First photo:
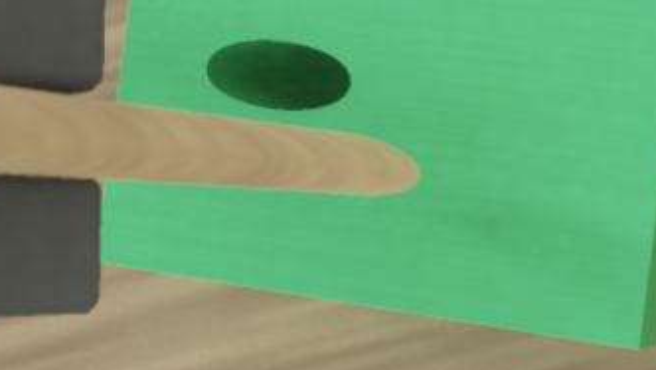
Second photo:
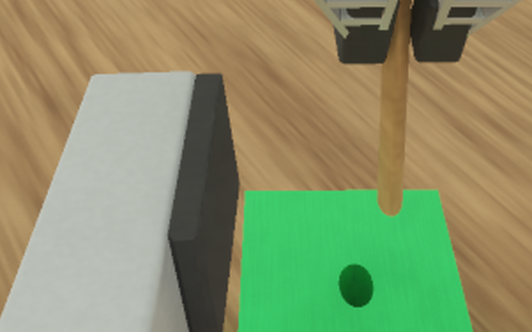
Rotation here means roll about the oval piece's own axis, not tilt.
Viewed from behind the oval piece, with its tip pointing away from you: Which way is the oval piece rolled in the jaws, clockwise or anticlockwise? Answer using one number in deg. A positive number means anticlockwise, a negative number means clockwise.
-9.4
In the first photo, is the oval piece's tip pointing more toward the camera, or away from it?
Away
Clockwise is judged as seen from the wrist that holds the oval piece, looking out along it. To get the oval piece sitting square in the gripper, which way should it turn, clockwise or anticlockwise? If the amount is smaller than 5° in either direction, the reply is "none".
Anticlockwise
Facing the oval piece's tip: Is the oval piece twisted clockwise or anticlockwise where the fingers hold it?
Anticlockwise
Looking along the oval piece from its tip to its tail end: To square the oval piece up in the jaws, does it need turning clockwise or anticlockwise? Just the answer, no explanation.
Clockwise
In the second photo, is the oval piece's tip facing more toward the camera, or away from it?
Away
